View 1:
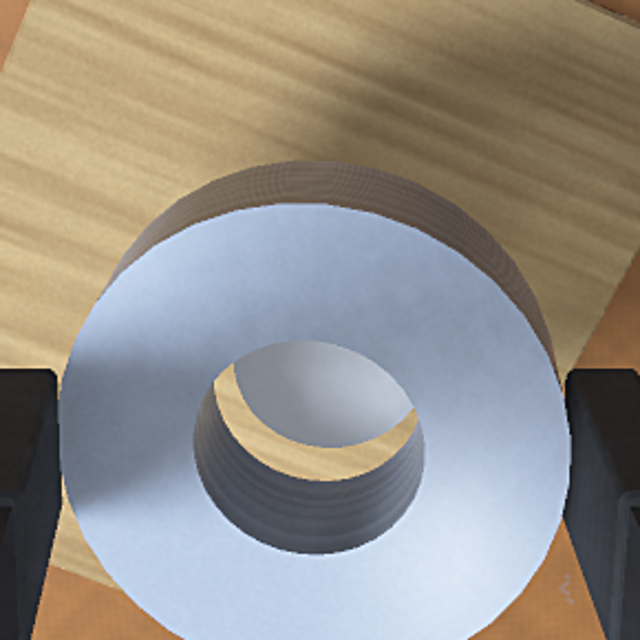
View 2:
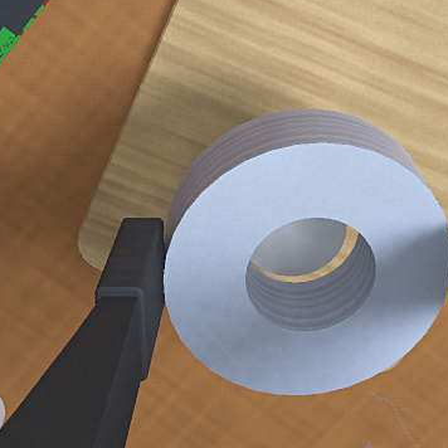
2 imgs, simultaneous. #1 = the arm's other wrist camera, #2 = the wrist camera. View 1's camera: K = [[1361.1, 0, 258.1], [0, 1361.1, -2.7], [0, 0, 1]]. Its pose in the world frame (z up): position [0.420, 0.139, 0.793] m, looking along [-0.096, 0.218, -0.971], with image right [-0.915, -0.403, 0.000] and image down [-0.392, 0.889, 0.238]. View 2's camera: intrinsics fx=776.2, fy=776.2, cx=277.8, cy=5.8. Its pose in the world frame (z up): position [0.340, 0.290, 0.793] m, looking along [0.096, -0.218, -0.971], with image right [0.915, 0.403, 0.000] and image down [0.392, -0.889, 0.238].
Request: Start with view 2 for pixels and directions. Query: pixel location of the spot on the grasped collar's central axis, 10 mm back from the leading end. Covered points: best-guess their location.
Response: (307, 258)
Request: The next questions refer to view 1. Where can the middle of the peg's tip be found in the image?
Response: (331, 360)
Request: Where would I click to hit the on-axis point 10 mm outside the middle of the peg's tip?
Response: (336, 402)
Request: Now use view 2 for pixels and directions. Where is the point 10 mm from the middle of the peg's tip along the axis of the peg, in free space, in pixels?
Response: (291, 251)
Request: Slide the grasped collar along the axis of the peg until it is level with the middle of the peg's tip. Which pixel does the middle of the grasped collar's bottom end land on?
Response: (299, 221)
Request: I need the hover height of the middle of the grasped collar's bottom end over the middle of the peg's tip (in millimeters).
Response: 3.7
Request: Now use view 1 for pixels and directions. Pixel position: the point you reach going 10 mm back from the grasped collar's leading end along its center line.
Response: (311, 424)
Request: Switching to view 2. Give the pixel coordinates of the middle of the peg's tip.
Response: (291, 226)
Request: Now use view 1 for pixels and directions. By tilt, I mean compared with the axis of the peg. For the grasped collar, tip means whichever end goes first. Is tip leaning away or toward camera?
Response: away
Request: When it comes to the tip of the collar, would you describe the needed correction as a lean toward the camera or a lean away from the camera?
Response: Toward
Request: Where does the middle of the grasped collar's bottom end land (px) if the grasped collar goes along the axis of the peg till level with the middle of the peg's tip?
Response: (317, 368)
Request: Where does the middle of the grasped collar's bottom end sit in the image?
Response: (318, 383)
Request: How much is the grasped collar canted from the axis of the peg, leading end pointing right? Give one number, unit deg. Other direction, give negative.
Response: 6
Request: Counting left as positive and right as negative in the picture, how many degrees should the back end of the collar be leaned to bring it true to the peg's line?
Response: -6°
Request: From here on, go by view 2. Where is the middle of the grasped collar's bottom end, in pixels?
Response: (299, 230)
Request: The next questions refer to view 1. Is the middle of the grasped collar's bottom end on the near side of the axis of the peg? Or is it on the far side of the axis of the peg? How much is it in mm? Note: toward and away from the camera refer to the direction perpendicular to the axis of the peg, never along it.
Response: 1.0 mm to the far side
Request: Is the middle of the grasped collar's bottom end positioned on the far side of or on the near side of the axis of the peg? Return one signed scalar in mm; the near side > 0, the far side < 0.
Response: -1.0
